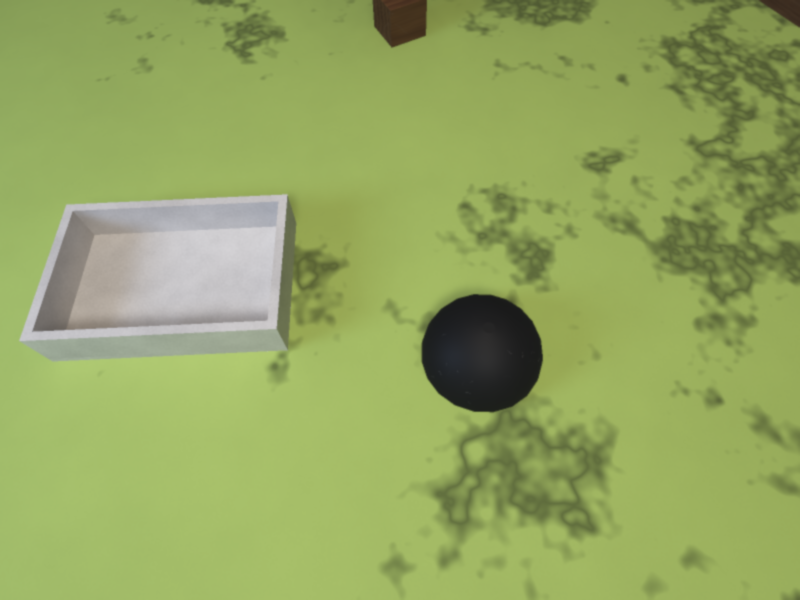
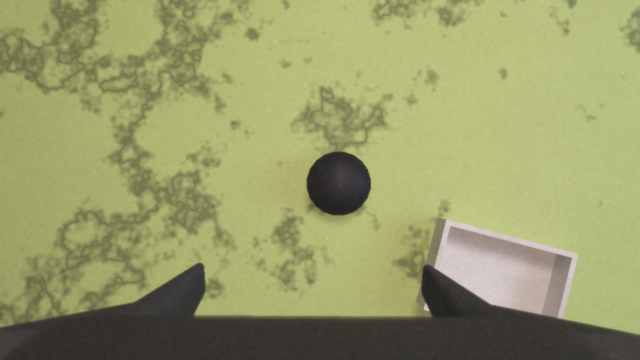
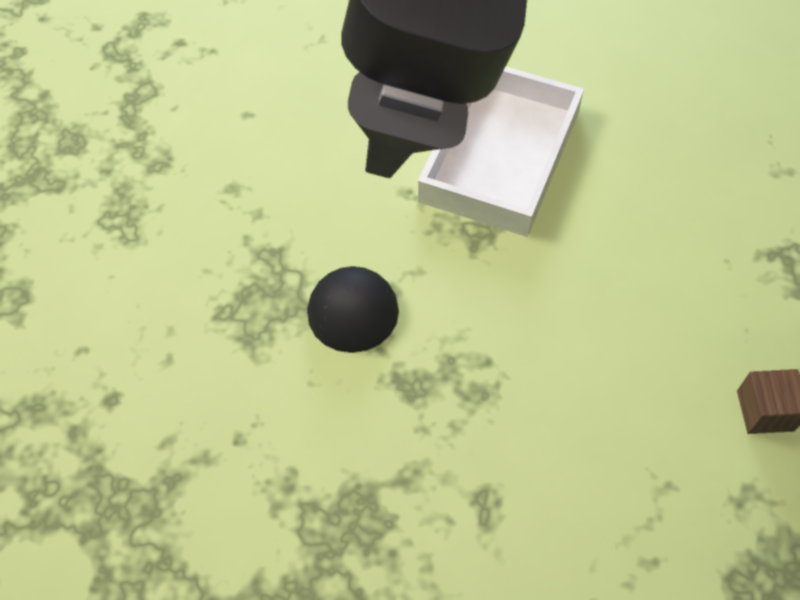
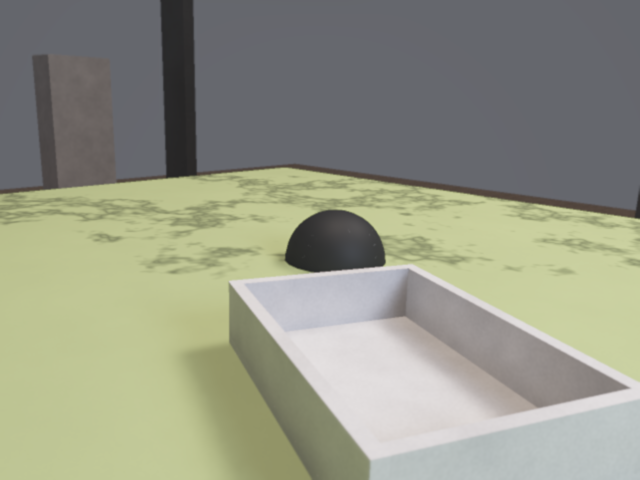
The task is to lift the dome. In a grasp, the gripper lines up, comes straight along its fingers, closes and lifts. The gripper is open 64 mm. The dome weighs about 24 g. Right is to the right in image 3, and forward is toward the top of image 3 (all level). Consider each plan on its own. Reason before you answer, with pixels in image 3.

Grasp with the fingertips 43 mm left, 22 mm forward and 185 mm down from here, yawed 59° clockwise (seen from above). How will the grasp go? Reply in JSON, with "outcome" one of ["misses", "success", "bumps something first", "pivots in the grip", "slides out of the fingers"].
Open fingertips: (270, 317) and (376, 278)
Their height above the table: 19 mm
Way in: a finger hits the dome at (379, 283).
Answer: {"outcome": "bumps something first"}

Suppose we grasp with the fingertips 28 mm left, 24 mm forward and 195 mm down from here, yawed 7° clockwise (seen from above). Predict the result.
Open fingertips: (335, 352) and (366, 258)
Their height above the table: 9 mm
Way in: clear.
The fingers overlap it by 18 mm from their tips.
Width at the pads: 49 mm
Once gripped, the pads press on it about 20° from head-on.
Weight: about 24 g
Center of mass: (352, 303)
The pads can hold that.
Answer: It's held firmly, and lifts cleanly.
